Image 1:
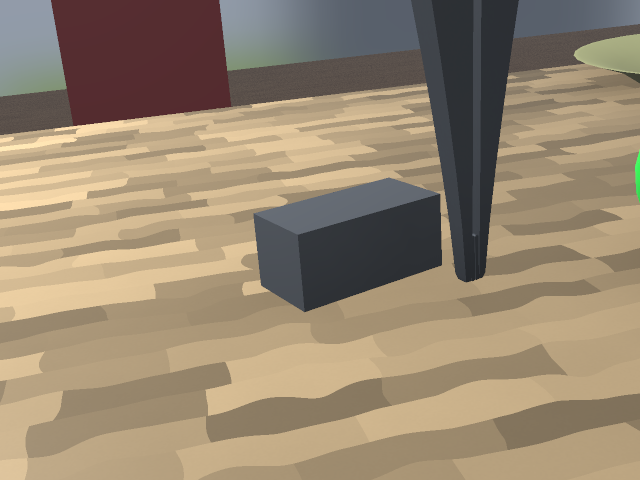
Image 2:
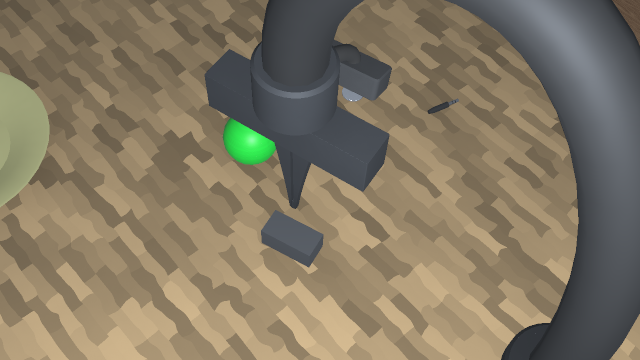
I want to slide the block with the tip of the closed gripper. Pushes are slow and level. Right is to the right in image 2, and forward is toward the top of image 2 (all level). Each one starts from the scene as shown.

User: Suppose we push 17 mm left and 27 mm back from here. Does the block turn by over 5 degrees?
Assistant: Yes.

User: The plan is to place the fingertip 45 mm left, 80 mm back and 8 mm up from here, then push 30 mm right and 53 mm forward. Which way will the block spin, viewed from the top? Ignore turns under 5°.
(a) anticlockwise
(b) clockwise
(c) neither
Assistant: b

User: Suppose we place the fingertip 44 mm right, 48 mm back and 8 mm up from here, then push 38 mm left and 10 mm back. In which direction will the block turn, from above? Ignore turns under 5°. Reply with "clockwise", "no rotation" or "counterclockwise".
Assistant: clockwise
